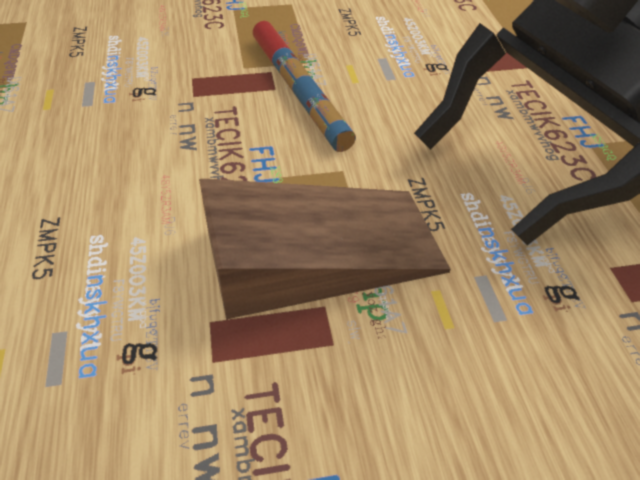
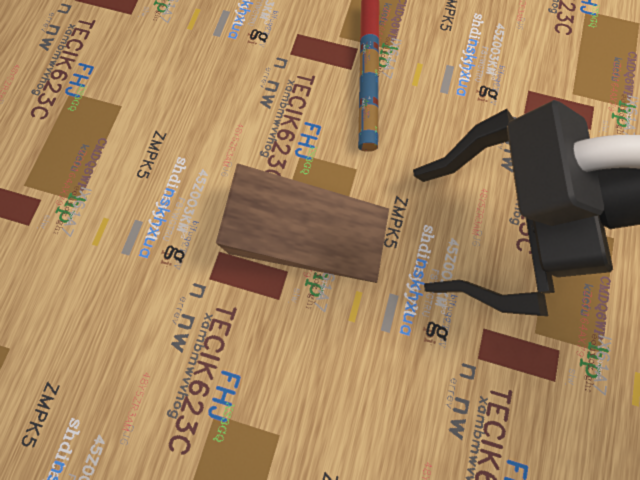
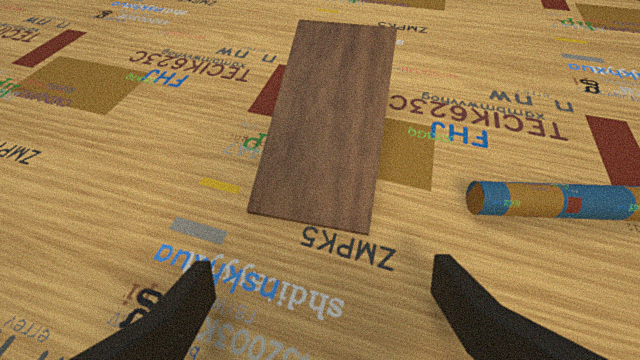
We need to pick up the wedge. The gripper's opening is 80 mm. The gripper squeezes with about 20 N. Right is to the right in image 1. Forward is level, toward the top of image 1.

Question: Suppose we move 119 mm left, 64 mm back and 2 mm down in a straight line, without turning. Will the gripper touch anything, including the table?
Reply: Yes
